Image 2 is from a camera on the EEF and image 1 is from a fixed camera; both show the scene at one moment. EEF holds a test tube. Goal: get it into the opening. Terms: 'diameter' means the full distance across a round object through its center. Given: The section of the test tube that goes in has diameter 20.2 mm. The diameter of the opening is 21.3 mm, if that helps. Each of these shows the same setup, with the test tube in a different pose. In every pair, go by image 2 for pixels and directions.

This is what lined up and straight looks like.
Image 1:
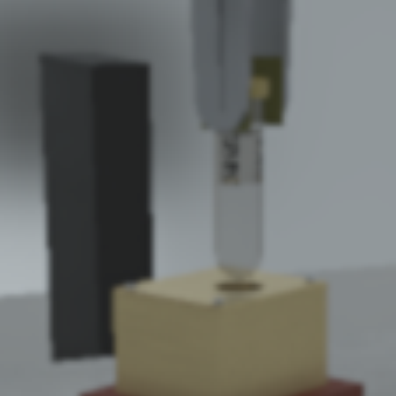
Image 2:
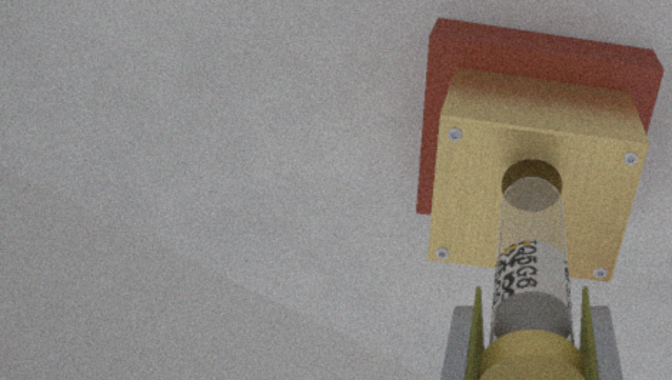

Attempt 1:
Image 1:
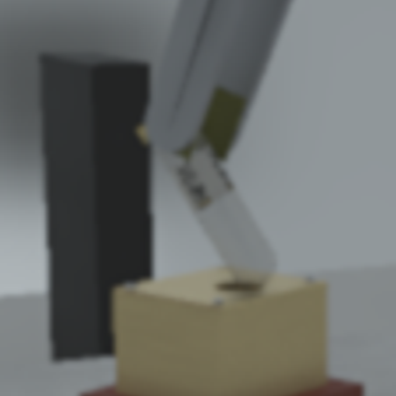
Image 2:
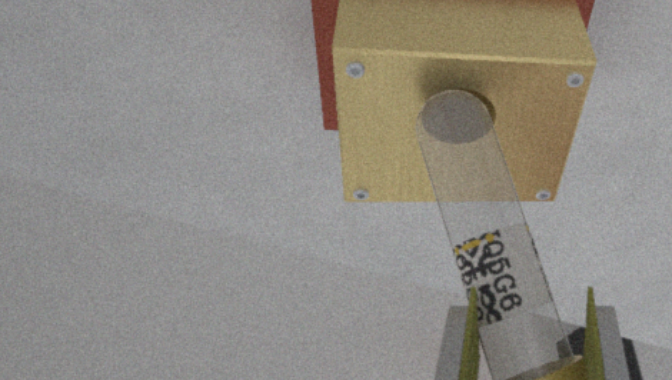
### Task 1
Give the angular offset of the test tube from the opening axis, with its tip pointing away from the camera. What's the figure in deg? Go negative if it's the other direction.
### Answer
-29
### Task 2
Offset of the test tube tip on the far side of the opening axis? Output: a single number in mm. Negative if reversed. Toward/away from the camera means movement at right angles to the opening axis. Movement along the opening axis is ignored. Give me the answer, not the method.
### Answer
-10.4
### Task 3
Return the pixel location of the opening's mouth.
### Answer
(459, 117)

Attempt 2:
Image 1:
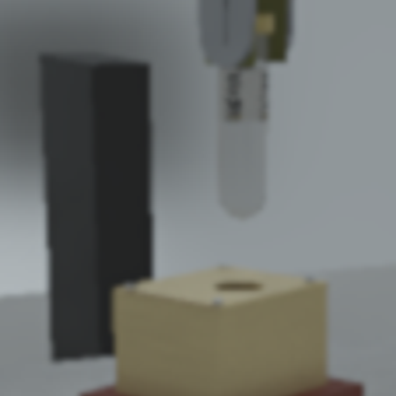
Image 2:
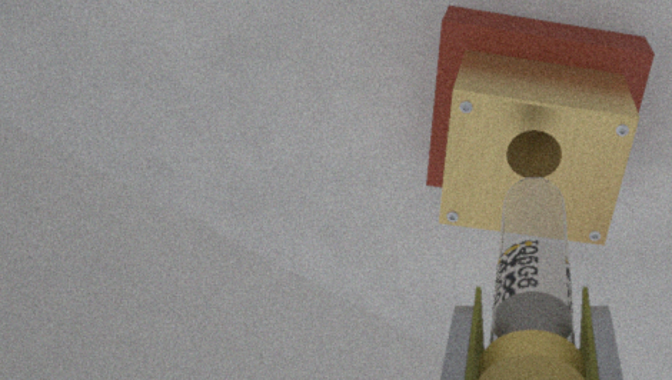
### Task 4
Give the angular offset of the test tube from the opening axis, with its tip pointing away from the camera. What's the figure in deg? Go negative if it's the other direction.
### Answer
0
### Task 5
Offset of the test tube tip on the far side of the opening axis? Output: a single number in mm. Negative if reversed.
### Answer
-1.8
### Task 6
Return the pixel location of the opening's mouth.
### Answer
(534, 155)

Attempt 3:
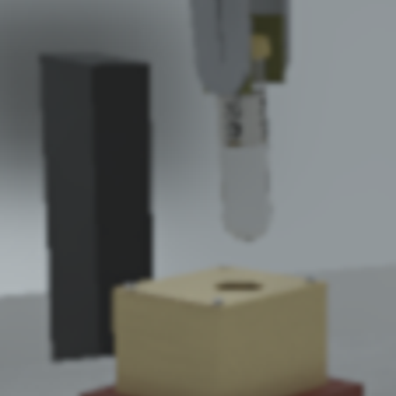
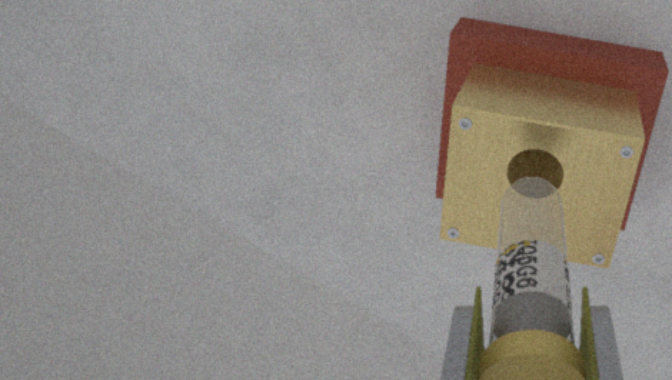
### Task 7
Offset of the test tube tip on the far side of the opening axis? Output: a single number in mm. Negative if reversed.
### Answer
-5.0
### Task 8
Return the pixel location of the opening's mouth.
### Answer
(535, 174)

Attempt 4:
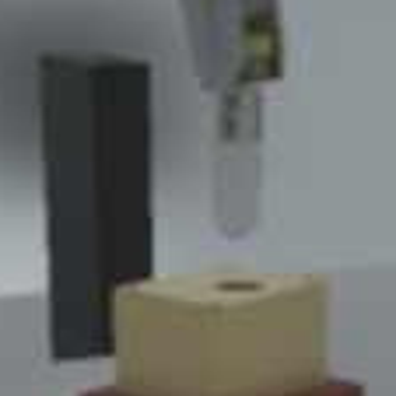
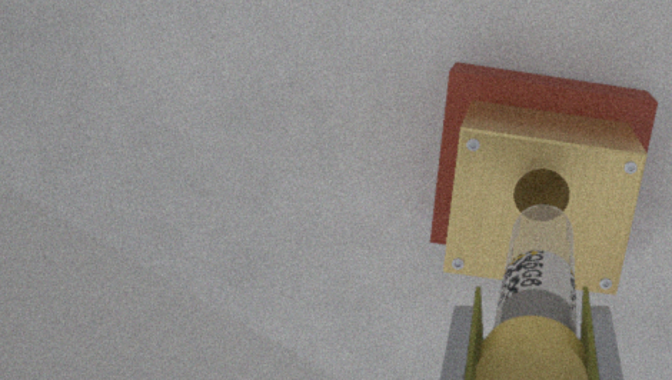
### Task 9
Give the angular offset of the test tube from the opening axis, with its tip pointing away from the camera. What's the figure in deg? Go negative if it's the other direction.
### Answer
0
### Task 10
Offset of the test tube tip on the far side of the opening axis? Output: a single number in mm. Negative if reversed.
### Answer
1.8
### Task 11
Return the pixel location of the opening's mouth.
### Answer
(541, 195)
